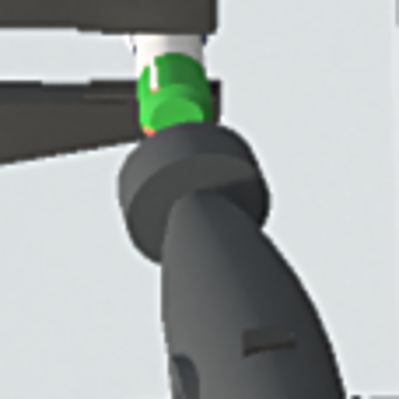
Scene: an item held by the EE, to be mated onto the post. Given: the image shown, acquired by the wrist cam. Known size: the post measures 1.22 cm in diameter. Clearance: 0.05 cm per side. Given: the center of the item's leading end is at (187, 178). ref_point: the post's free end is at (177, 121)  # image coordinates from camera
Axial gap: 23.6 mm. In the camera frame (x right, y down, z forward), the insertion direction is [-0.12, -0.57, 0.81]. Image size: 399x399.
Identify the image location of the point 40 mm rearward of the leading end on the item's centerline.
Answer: (254, 367)
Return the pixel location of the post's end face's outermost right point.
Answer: (203, 118)
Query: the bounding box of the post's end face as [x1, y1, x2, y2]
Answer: [150, 98, 203, 143]
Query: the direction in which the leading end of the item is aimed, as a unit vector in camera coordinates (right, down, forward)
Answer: [-0.27, -0.63, 0.73]
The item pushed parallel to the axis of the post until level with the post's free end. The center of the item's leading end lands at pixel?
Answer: (178, 100)
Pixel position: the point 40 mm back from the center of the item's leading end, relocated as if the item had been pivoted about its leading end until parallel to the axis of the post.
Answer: (206, 353)
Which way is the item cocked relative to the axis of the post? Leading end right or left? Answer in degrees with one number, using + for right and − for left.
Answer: -8
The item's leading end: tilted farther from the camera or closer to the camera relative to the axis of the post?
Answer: closer
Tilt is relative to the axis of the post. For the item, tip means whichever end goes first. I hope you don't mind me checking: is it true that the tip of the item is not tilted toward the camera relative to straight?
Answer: No
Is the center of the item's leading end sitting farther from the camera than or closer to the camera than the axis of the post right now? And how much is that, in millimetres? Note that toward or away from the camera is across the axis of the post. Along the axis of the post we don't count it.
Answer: closer, 4.0 mm
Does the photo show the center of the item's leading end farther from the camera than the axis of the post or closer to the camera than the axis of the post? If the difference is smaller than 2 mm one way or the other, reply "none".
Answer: closer
